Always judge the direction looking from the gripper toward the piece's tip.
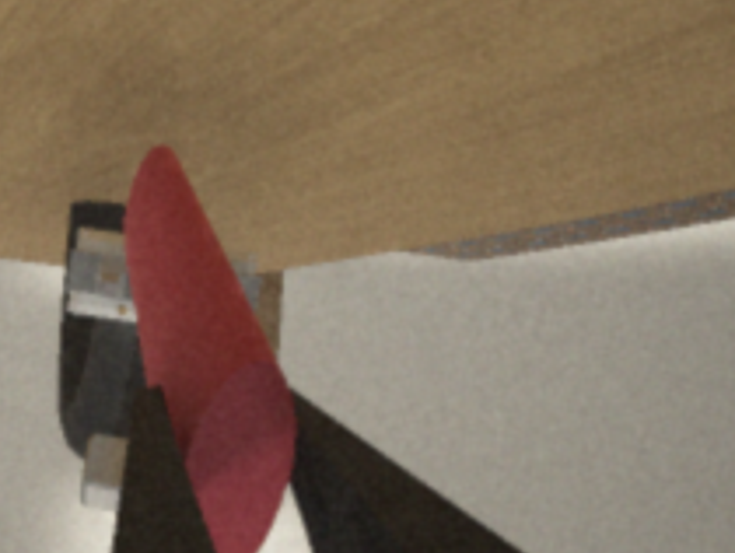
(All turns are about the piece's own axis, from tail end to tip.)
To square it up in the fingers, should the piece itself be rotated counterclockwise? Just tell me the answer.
yes
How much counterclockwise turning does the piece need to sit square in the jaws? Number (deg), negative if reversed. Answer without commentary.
6
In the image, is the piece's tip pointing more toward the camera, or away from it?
away
